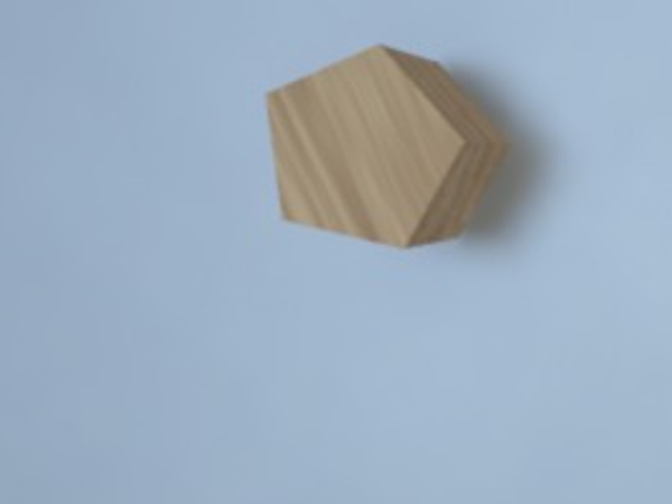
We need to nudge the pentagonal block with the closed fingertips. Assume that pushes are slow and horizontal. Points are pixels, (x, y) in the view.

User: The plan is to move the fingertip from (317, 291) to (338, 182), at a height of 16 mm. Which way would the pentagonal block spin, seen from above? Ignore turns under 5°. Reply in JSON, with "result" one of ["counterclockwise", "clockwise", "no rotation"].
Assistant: {"result": "clockwise"}

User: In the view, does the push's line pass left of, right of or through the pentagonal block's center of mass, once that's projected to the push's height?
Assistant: Left of it

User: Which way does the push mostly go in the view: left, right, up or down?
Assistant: up
